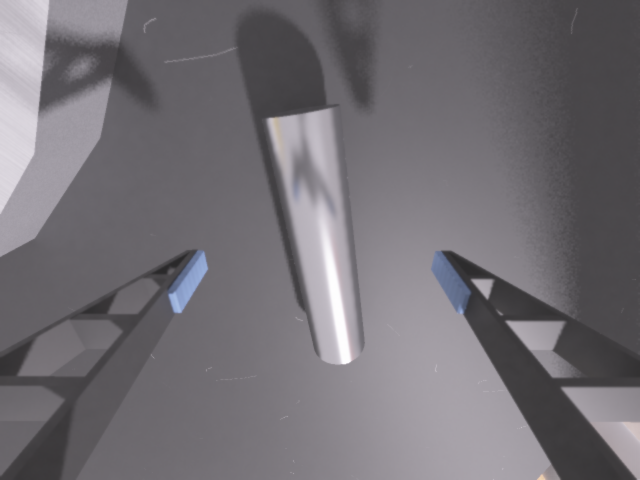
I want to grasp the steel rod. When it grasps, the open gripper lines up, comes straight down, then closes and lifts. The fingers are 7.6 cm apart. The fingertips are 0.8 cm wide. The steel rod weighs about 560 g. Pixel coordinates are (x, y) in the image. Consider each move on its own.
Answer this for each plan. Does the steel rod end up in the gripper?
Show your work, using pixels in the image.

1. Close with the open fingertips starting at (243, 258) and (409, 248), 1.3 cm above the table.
Way in: clear.
The fingers overlap it by 1.5 cm from their tips.
Width at the pads: 2.8 cm
Once gripped, the pads press on it head-on.
Weight: about 560 g
Center of mass: (323, 251), 0.2 cm horizontally from the middle of where it's gripped
The pads can hold that.
Answer: Yes

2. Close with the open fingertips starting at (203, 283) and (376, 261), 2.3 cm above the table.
Way in: clear.
The fingers overlap it by 0.5 cm from their tips.
They meet a corner or a slope.
That's too steep for friction to hold.
Answer: No

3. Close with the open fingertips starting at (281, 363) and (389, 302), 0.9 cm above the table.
Way in: clear.
The fingers overlap it by 1.9 cm from their tips.
They meet a corner or a slope.
That's too steep for friction to hold.
Answer: No
